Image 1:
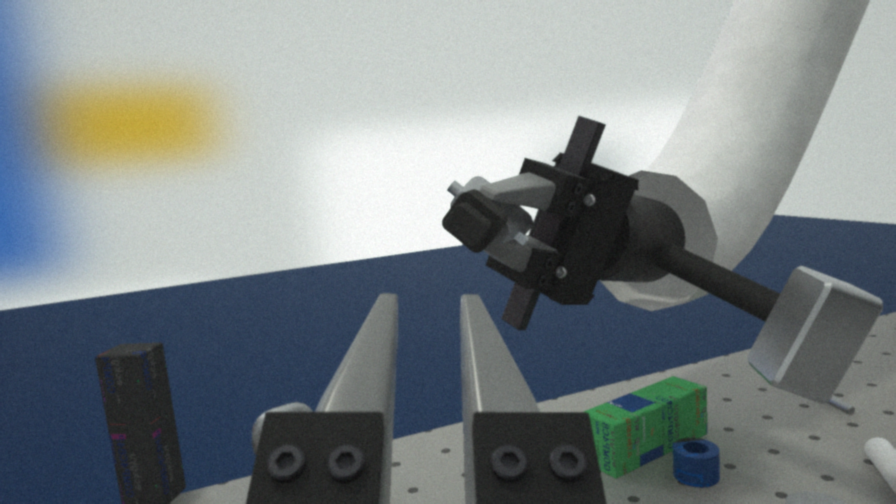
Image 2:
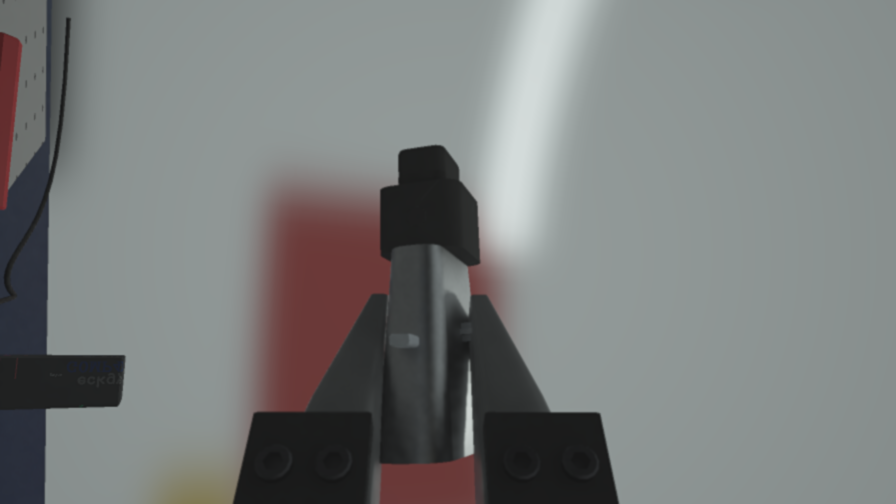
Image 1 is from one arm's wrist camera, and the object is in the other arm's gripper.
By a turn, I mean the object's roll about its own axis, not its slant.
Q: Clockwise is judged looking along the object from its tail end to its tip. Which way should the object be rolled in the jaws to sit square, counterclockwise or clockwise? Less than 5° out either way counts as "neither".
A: Clockwise
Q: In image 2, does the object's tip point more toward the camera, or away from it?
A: Away
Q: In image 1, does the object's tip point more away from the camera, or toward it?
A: Toward
